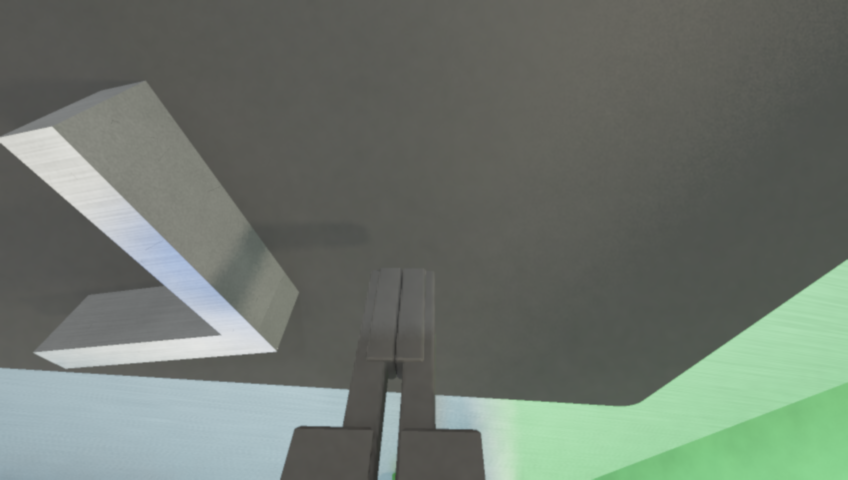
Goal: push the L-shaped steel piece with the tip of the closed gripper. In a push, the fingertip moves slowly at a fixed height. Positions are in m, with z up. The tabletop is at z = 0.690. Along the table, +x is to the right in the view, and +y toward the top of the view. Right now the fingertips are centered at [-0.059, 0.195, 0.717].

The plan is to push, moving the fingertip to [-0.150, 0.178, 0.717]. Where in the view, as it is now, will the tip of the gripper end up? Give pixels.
[189, 301]

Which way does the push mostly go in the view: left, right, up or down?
left

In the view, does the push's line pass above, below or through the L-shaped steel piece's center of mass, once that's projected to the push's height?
Through it

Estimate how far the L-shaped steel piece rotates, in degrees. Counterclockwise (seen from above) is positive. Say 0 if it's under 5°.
0
